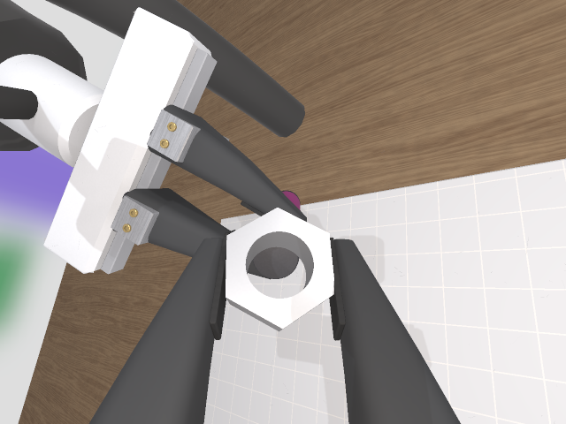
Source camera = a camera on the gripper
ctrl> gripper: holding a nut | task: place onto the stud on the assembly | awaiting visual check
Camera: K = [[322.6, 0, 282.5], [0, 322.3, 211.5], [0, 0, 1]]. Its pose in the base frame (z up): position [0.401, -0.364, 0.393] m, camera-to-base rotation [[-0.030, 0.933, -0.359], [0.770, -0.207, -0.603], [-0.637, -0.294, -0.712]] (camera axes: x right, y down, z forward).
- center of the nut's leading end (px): (276, 275)
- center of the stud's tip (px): (275, 257)
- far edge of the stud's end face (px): (271, 278)
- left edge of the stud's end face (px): (253, 253)
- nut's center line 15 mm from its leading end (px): (279, 265)
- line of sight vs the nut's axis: 12.2°
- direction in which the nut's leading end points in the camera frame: [-0.07, 0.39, 0.92]
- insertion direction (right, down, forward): [0.04, -0.18, 0.98]
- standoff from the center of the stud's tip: 18.4 mm
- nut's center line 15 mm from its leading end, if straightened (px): (273, 293)
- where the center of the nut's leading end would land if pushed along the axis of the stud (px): (279, 258)

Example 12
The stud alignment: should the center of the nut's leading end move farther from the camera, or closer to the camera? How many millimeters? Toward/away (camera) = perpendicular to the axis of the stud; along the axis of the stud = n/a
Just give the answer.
closer, 0.1 mm

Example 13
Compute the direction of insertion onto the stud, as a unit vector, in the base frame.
[-0.52, -0.52, -0.67]

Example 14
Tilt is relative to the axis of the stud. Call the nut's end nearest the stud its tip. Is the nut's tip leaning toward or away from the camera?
It's leaning away from the camera.

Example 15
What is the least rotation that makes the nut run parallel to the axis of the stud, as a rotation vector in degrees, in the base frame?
[5, 24, -23]

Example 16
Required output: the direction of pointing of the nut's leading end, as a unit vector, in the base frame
[0.04, -0.69, -0.72]
